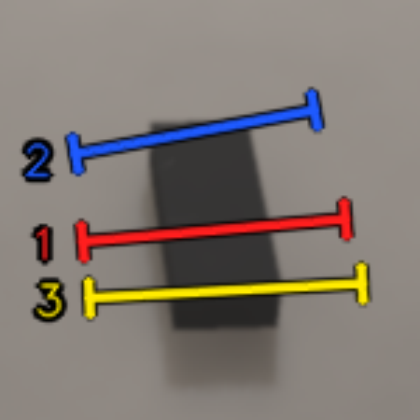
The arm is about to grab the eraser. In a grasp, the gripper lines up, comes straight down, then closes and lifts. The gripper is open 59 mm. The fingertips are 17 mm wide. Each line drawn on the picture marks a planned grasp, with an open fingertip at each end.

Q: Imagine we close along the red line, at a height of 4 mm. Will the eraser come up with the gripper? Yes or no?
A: Yes
